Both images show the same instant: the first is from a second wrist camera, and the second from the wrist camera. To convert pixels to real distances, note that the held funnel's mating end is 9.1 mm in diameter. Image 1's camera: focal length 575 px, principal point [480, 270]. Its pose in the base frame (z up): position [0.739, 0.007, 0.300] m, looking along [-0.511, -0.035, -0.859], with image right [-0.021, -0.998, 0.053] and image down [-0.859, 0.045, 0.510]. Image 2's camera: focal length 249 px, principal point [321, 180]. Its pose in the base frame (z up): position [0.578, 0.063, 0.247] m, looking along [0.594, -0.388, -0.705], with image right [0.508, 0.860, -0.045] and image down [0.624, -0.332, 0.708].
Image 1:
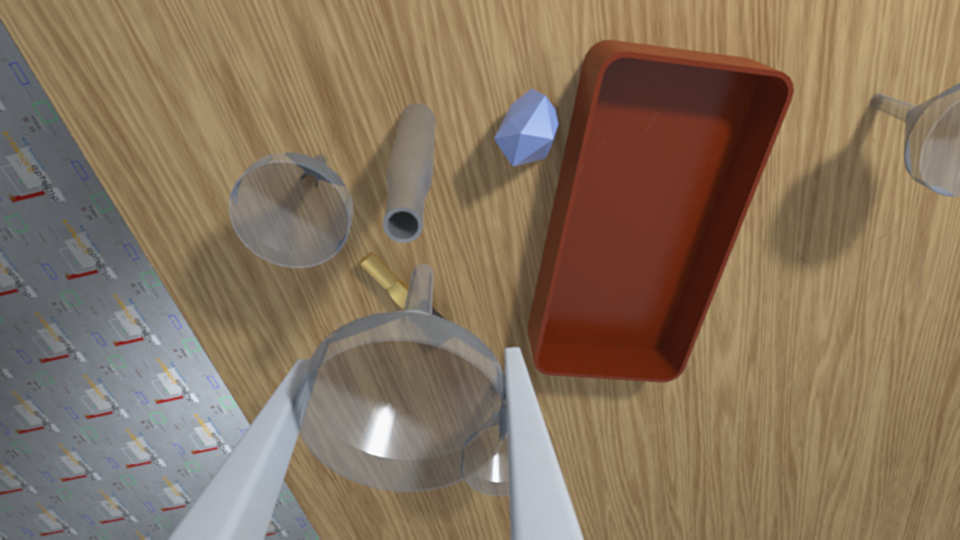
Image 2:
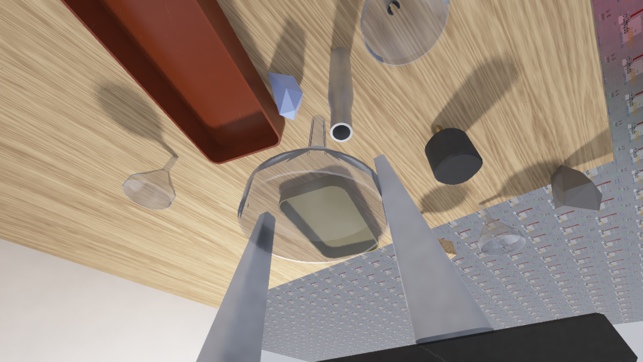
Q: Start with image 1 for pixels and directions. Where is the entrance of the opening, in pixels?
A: [403, 225]
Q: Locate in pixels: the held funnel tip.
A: [423, 272]
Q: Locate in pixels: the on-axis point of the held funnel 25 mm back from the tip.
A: [417, 314]
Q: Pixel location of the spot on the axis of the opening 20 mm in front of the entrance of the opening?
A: [399, 253]
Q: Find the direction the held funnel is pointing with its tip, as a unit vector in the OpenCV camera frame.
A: [-0.01, -0.51, 0.86]
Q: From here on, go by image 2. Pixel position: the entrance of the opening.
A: [341, 132]
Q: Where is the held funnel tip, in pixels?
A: [318, 120]
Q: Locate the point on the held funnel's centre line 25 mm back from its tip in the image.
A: [317, 148]
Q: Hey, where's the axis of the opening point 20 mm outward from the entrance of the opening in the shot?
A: [341, 154]
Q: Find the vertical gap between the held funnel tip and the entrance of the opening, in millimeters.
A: 5.1
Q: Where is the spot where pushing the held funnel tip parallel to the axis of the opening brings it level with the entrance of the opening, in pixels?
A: [318, 115]
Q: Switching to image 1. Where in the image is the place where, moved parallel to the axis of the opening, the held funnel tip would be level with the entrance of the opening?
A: [423, 265]
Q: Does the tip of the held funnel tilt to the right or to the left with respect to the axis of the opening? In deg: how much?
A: 2° right
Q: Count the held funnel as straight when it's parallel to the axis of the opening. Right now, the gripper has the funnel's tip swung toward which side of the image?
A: Right
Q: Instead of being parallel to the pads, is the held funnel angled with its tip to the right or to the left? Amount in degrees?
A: 2° left
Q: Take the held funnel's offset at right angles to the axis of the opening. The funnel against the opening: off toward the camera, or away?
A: away
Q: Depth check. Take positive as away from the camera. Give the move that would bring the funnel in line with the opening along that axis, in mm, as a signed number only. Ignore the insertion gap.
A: -14.8
